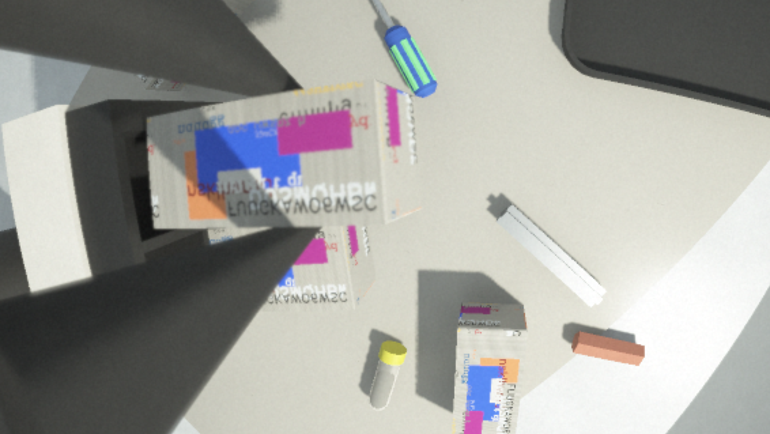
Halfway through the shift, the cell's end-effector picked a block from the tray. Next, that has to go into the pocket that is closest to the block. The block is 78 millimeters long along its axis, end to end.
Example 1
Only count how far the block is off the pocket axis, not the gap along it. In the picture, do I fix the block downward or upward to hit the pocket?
Fix it downward in the picture.

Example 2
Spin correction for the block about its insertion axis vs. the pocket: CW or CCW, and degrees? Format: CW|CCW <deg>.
CCW 5

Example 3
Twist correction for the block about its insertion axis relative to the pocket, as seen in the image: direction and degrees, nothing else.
counterclockwise 5°

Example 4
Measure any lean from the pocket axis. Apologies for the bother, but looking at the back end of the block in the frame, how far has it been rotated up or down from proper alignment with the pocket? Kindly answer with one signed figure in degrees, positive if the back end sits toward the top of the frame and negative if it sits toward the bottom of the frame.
-2°

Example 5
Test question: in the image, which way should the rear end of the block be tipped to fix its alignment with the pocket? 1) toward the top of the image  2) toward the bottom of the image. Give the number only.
1

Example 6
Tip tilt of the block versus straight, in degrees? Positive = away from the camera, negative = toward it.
+6°

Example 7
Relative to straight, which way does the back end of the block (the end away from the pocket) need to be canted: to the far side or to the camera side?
Far side
